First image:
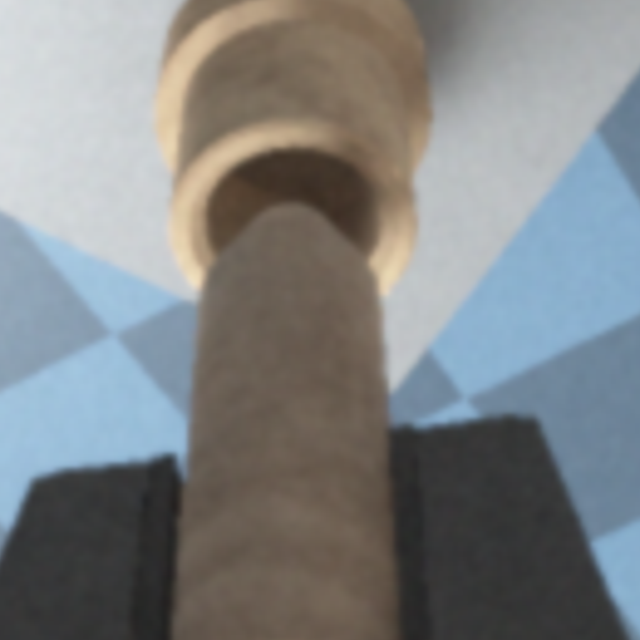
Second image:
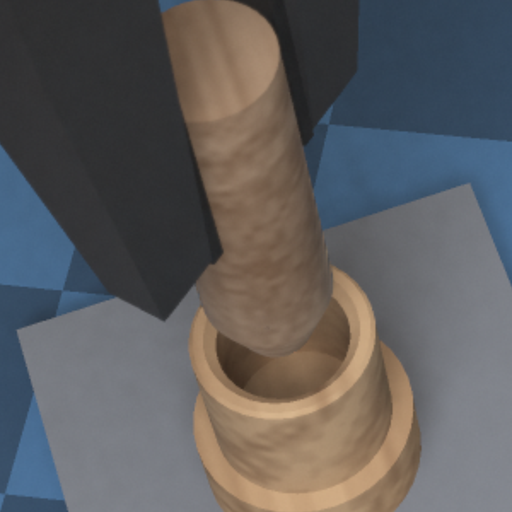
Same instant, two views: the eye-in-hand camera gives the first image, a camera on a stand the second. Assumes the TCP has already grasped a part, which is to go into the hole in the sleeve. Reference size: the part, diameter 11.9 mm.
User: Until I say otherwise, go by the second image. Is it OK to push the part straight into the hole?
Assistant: Yes. It's lined up and straight, so push it straight in.
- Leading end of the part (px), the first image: (290, 243)
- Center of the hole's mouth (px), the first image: (293, 231)
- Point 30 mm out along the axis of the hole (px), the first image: (292, 535)
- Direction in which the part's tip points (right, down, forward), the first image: [0.00, -0.46, 0.89]
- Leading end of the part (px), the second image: (278, 327)
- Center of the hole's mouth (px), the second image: (281, 334)
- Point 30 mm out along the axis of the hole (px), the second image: (232, 153)
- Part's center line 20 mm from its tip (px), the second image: (245, 209)
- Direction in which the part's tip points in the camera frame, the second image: [0.03, 0.55, 0.84]
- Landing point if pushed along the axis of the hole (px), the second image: (280, 335)
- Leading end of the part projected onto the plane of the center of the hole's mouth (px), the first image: (290, 231)
